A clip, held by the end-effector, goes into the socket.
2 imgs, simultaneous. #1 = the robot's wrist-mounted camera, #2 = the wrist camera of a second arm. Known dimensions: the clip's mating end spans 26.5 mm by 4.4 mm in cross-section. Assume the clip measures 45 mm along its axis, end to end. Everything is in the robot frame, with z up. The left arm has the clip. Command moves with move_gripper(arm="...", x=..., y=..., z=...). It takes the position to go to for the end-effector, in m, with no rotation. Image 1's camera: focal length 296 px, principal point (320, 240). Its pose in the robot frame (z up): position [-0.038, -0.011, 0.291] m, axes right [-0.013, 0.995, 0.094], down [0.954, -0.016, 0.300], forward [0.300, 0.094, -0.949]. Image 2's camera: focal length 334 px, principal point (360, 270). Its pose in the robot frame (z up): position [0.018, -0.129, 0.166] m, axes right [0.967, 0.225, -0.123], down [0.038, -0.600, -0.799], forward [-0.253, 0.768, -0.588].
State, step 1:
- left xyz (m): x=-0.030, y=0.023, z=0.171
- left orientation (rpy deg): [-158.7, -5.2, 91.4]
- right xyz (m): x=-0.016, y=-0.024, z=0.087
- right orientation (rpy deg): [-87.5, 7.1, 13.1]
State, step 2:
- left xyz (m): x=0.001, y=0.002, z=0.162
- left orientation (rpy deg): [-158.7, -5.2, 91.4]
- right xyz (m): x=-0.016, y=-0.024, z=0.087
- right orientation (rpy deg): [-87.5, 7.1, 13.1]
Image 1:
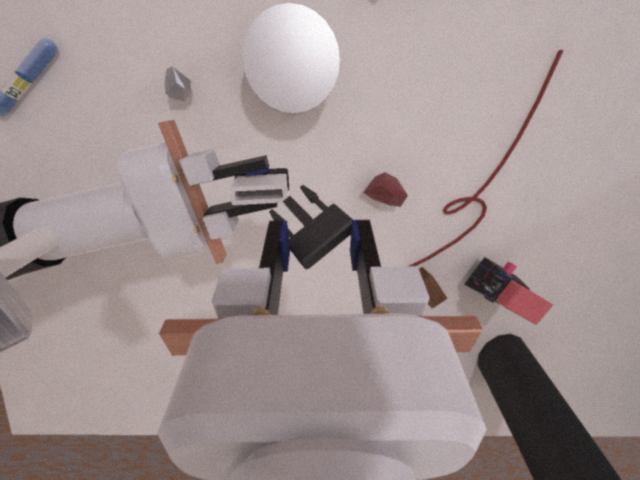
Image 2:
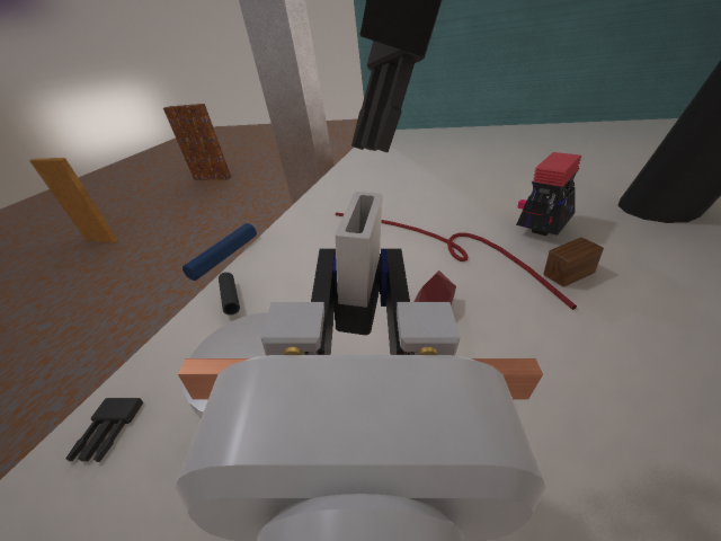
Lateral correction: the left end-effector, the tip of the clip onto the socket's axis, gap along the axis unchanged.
move_gripper(arm="left", x=0.002, y=-0.015, z=0.162)
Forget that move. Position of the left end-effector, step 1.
x=-0.030, y=0.023, z=0.171
